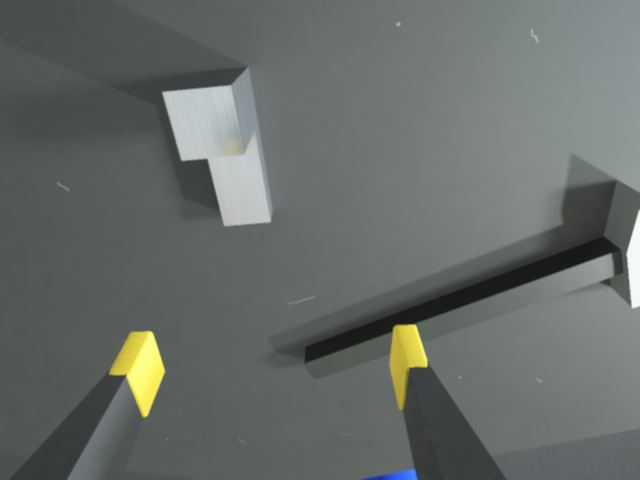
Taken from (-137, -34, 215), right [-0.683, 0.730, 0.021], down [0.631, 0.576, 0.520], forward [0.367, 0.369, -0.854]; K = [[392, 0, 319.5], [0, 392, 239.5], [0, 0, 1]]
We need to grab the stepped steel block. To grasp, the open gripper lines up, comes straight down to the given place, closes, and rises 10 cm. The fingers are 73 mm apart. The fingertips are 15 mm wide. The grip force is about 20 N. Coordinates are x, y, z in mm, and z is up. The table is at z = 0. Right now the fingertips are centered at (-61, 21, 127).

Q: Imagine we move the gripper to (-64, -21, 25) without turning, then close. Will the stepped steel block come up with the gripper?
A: Yes.

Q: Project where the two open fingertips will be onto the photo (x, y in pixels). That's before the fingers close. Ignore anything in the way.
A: (157, 149) and (304, 147)
